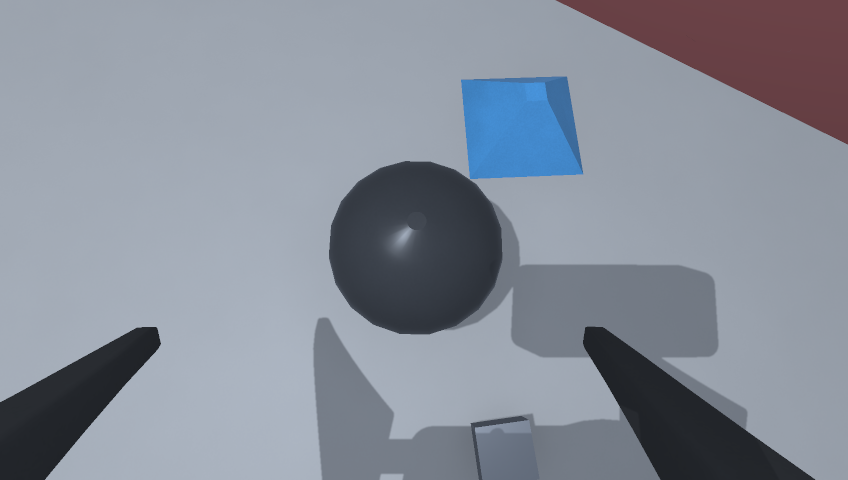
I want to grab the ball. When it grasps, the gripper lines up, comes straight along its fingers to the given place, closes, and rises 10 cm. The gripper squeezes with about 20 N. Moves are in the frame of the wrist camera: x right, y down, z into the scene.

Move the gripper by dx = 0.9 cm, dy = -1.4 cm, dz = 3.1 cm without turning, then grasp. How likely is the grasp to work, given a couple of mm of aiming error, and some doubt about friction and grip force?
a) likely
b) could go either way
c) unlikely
c

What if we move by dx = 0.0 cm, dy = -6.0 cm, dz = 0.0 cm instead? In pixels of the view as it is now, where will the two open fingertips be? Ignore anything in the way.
(159, 94) and (583, 99)

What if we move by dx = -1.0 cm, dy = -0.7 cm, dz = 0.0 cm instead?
(117, 309) and (543, 310)
